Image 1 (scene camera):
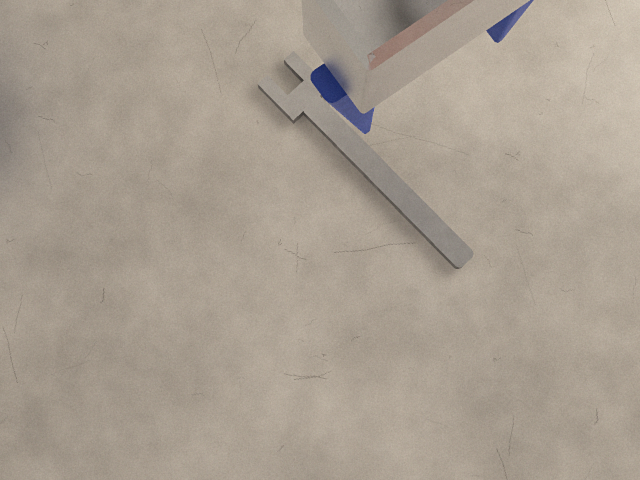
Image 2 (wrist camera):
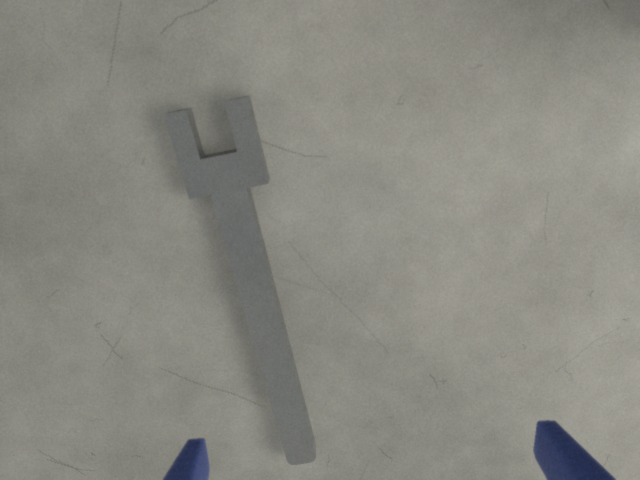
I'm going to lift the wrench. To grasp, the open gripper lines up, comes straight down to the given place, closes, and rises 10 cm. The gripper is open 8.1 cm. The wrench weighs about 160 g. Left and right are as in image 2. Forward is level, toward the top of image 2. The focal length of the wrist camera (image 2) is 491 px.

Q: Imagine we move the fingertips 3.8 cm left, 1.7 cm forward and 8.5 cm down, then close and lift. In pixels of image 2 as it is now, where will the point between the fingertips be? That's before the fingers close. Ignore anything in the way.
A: (253, 252)

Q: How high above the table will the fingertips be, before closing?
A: 0.5 cm

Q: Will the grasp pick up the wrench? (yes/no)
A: yes

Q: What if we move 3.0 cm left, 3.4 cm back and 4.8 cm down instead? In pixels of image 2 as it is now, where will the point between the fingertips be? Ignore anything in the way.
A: (269, 421)

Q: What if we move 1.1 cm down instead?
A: (366, 413)

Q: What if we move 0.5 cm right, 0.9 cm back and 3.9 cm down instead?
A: (370, 380)

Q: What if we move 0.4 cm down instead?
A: (369, 434)

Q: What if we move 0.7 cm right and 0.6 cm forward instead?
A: (401, 424)

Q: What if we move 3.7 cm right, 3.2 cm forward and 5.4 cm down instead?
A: (468, 243)
